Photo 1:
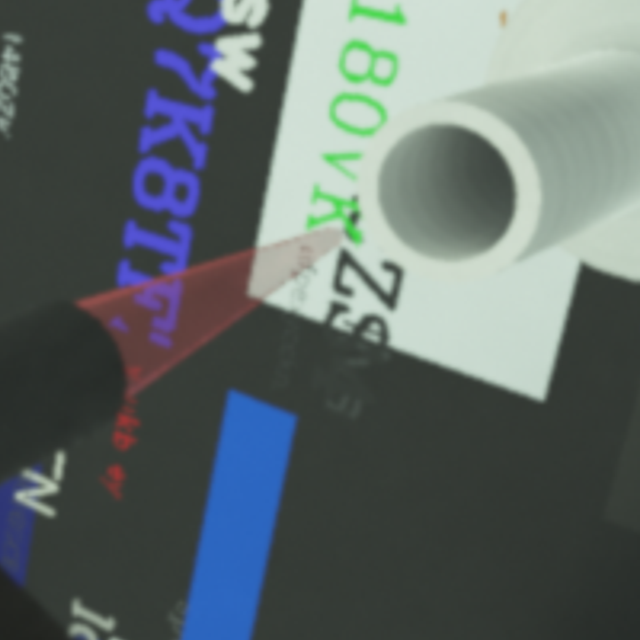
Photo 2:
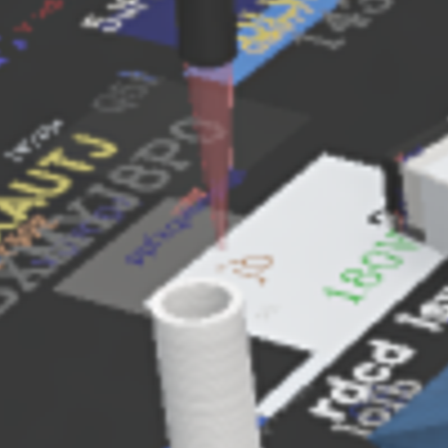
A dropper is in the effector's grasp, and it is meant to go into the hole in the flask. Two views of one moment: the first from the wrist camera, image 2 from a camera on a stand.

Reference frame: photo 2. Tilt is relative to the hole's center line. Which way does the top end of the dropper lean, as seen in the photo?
Right

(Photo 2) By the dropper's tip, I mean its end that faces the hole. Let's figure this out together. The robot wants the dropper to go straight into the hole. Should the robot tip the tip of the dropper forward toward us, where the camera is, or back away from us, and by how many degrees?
Back away from us, 3 degrees.

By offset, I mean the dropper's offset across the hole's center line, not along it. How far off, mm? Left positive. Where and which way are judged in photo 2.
-4.8 mm

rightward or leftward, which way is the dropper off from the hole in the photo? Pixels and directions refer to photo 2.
rightward
